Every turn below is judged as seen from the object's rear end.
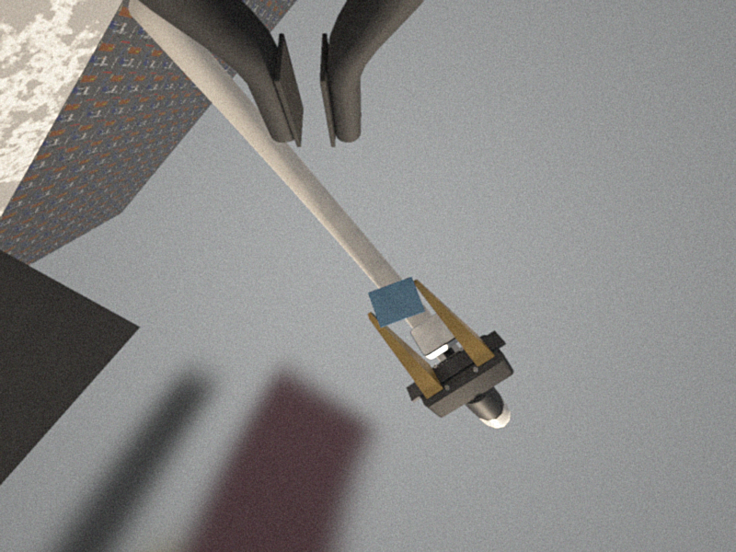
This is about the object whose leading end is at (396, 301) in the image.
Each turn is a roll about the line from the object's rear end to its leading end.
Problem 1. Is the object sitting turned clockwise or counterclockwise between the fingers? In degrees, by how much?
Counterclockwise, 15 degrees

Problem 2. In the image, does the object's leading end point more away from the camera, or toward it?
Toward
